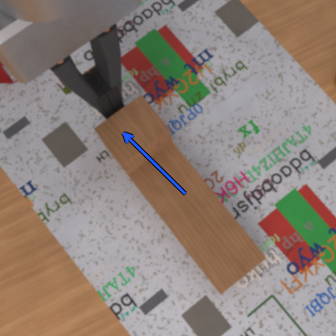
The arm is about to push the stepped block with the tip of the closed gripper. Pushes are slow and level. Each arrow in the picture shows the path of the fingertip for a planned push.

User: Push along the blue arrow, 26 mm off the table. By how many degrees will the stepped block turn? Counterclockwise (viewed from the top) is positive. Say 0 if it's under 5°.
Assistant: 0
